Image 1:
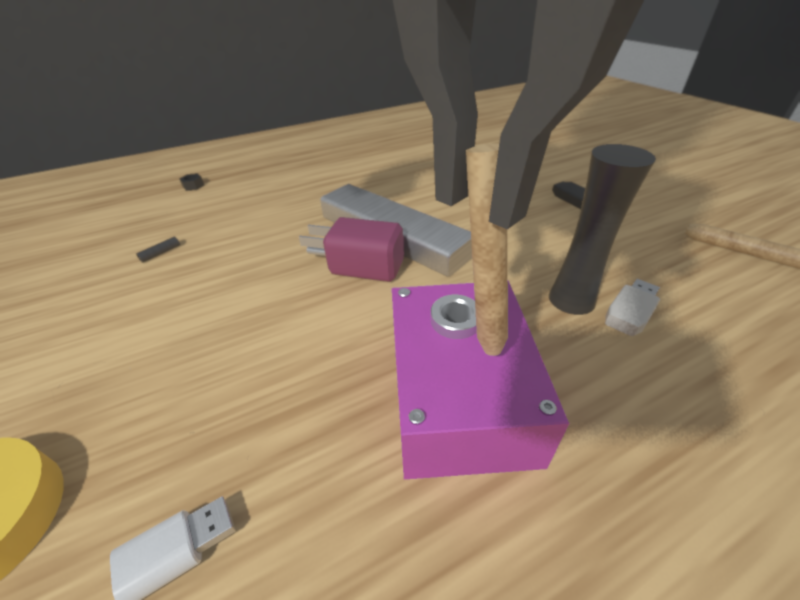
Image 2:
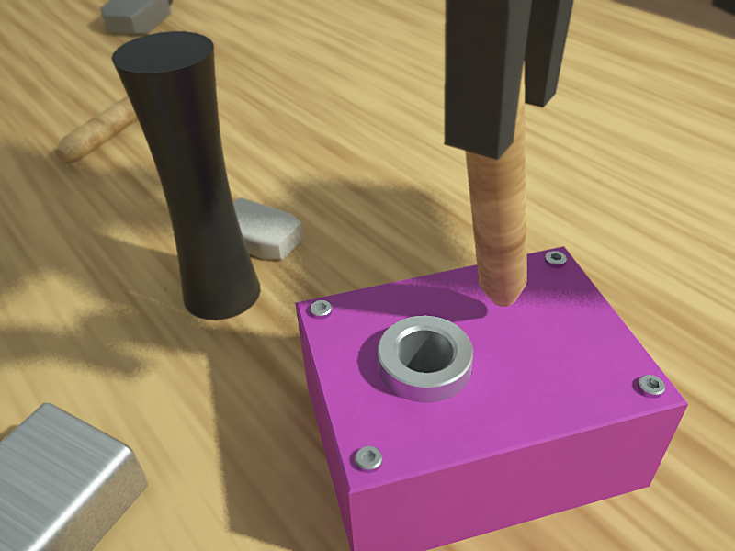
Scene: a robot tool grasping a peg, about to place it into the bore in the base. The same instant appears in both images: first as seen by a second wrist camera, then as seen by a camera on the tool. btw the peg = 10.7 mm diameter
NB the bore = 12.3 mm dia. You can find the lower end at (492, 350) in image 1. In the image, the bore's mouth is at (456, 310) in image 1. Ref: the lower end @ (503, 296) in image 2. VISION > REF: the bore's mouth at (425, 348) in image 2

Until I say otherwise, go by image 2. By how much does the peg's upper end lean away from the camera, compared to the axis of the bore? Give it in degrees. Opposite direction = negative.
-10
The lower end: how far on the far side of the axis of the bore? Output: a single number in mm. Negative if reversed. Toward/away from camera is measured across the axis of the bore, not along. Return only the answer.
18
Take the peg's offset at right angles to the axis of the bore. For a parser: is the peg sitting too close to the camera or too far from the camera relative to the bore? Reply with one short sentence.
It is too far from the camera.
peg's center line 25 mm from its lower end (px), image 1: (490, 290)
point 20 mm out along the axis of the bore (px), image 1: (460, 271)
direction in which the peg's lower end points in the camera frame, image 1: [0.15, 0.85, 0.51]
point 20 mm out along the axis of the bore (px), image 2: (427, 280)
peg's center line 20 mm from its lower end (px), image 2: (500, 239)
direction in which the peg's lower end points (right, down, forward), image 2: [0.19, 0.62, 0.76]
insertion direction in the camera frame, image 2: [0.03, 0.74, 0.67]
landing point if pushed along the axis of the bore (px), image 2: (503, 298)
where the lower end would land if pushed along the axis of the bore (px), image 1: (492, 351)
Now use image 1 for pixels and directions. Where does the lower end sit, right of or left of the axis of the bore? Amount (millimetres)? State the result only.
15 mm right
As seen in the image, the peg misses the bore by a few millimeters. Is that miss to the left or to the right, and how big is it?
To the right, 15 mm
